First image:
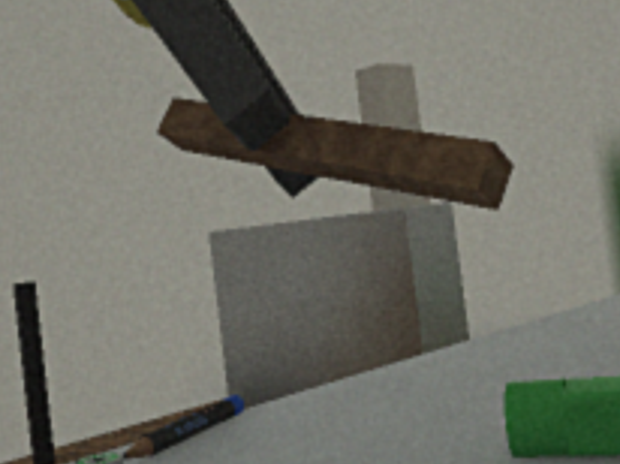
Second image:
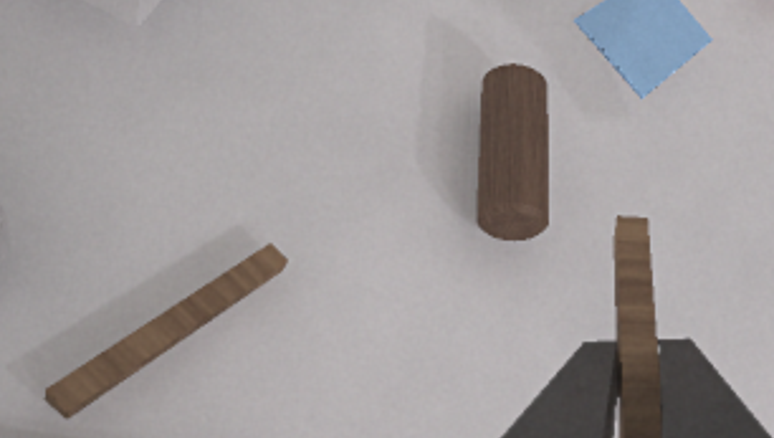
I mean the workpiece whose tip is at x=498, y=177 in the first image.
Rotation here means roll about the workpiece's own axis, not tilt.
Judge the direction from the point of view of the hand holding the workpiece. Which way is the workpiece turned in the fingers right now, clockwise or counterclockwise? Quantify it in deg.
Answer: 9° clockwise
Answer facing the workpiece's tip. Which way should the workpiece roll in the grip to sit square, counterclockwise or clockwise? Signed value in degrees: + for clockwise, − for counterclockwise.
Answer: 9
